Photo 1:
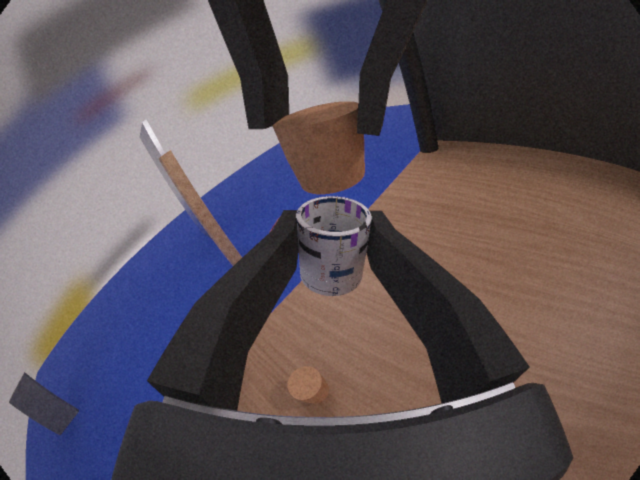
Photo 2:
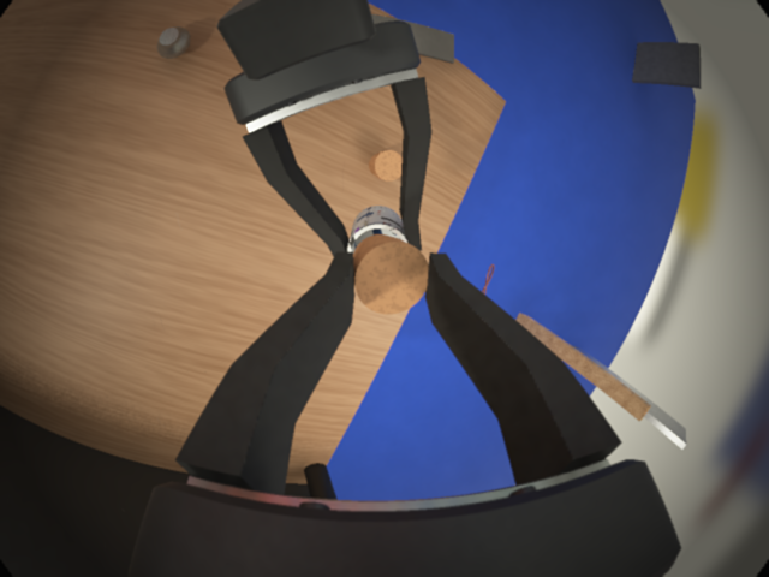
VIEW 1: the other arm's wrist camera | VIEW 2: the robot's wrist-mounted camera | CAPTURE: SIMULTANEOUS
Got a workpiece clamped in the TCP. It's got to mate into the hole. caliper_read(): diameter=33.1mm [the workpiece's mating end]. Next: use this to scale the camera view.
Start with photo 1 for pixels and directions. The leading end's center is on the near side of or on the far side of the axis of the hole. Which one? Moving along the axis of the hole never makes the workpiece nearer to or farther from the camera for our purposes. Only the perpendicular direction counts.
near side

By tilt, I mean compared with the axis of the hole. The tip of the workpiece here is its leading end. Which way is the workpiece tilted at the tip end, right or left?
Right

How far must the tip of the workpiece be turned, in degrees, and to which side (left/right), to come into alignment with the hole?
14 degrees, left

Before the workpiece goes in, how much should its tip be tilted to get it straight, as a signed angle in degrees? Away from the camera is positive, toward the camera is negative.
-5°

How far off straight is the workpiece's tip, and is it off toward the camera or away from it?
5°, away from the camera

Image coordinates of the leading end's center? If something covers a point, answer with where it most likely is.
(332, 176)

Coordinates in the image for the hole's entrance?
(334, 213)

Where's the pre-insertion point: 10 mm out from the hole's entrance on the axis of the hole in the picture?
(334, 195)

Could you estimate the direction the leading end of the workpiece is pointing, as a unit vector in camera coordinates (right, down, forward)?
[0.25, 0.72, 0.64]

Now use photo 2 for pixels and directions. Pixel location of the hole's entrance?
(378, 253)

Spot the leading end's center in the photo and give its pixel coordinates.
(378, 260)

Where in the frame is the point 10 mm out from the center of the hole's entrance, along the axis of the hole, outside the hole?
(378, 260)

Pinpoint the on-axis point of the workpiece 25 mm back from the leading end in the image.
(390, 276)

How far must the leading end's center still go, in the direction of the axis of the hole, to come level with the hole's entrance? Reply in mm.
22.7 mm

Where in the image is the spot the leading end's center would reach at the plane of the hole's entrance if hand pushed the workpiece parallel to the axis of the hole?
(378, 243)

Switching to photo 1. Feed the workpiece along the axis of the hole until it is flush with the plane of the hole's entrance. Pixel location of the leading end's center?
(331, 219)
